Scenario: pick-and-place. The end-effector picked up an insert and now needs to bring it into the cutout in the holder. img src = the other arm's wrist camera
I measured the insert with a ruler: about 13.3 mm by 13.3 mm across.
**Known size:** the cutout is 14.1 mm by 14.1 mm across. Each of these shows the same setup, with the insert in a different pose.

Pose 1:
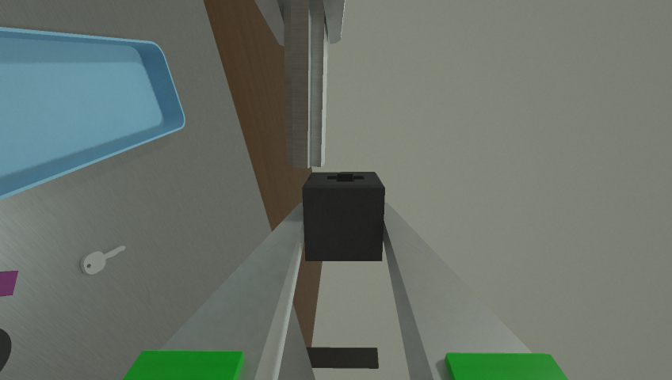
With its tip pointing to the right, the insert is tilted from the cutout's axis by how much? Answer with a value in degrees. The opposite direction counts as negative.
-2.7
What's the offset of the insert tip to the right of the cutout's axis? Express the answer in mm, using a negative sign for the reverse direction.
-15
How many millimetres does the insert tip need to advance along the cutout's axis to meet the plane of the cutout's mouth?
5 mm

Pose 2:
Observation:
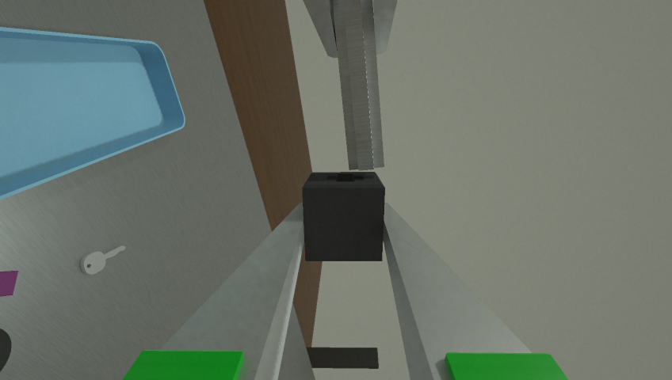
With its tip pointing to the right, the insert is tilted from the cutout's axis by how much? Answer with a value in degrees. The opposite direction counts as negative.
5.9
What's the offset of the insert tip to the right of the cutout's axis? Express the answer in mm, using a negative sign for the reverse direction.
8
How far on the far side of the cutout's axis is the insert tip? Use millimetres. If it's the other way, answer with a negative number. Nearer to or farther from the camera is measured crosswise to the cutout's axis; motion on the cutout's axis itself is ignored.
1
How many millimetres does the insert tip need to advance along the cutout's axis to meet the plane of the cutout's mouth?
4 mm

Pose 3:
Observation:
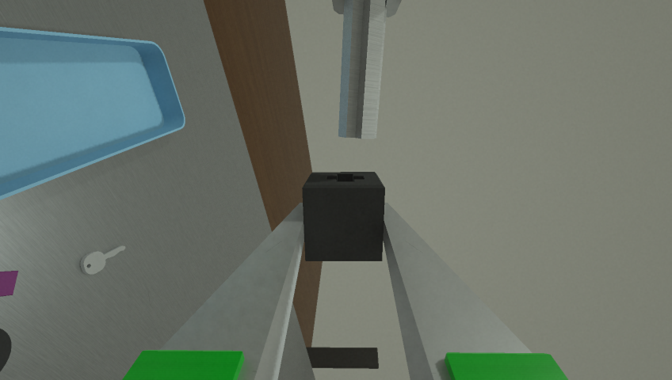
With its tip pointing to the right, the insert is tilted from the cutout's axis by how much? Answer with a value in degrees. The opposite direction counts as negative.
-3.0
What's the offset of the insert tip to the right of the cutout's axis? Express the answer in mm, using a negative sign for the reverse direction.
5
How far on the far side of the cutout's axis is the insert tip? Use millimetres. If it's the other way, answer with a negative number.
0
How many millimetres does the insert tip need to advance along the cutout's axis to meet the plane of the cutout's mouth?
15 mm

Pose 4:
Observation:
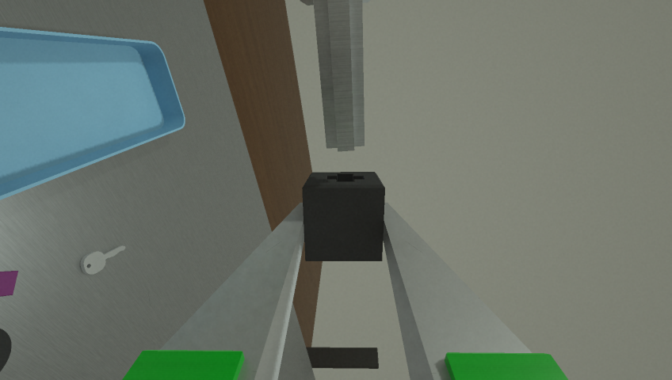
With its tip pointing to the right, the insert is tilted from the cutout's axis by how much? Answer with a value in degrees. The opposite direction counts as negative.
2.9
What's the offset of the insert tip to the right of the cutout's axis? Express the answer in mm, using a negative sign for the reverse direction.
0
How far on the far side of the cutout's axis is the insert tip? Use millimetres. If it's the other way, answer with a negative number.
-5
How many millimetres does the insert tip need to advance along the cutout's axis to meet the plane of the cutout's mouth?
13 mm

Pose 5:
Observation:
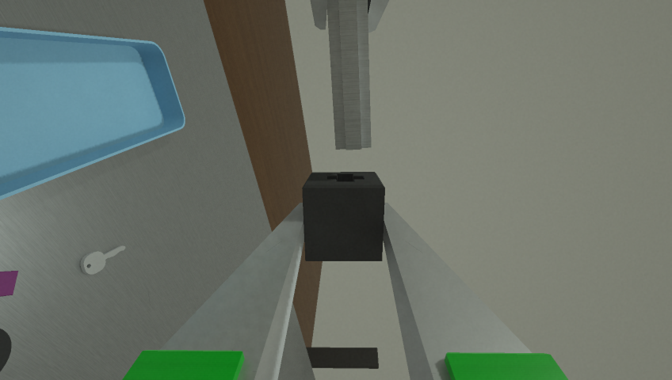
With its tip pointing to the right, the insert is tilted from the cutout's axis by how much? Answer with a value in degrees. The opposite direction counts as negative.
3.0
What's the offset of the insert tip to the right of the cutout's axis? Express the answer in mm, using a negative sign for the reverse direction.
3
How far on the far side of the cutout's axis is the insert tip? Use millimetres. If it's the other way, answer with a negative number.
2
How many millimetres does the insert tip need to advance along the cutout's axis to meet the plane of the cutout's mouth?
11 mm

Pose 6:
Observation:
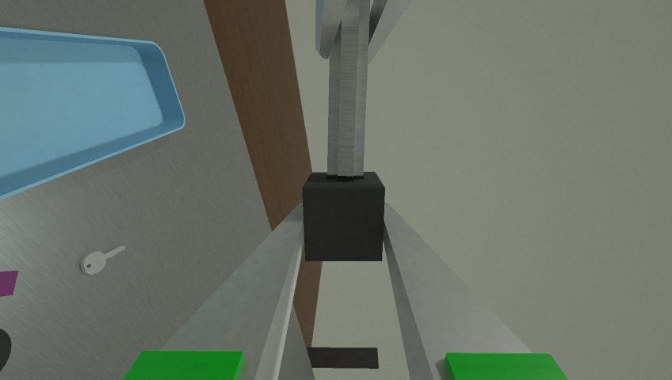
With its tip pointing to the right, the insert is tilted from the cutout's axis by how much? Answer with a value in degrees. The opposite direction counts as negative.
-1.7
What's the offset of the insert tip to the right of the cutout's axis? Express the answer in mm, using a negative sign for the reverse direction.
0
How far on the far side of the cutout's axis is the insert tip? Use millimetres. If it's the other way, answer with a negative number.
-2
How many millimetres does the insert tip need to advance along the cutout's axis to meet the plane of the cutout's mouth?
2 mm

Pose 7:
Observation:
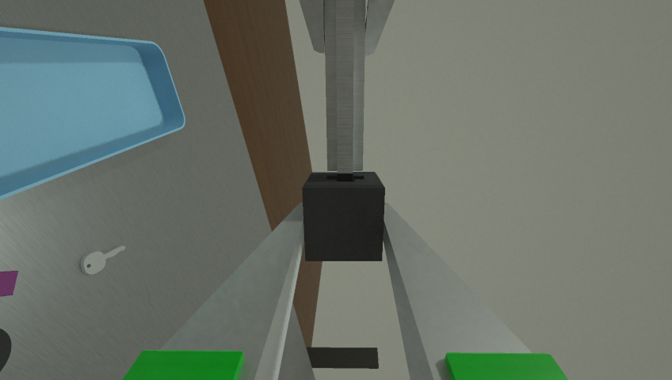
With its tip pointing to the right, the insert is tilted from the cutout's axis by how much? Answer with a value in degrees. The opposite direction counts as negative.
0.1
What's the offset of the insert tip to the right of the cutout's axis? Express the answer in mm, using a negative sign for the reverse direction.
0
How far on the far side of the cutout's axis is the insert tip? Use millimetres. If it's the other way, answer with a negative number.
0
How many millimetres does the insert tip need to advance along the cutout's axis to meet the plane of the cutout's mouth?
3 mm

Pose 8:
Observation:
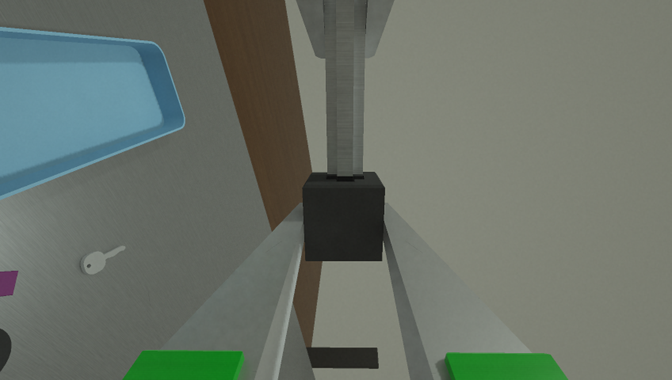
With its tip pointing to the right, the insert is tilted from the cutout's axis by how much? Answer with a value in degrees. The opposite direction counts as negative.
0.0
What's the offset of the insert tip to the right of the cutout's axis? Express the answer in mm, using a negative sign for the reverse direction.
0
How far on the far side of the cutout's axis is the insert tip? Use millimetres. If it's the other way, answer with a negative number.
0
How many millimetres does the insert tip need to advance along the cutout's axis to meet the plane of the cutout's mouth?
2 mm
